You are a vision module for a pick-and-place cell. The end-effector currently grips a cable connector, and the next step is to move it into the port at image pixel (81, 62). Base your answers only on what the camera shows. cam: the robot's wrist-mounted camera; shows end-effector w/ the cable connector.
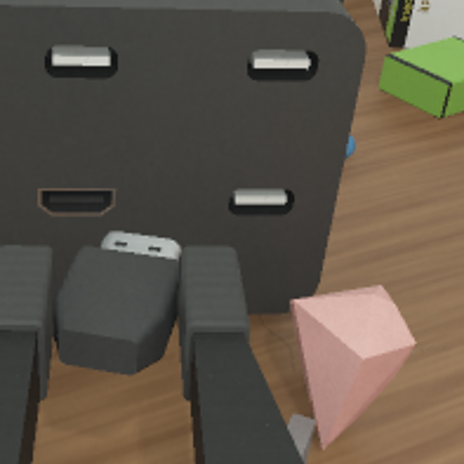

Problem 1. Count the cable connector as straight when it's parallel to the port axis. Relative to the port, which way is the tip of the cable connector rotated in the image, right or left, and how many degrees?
Right, 19 degrees
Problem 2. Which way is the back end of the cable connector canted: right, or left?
It's canted left.
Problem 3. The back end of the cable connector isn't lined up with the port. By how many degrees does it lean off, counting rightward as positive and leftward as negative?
-19°
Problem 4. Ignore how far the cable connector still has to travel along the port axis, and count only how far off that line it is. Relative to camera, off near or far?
Far
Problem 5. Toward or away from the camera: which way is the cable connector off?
Away from the camera
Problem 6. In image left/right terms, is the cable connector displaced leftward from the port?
No
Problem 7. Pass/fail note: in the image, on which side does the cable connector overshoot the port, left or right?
Right
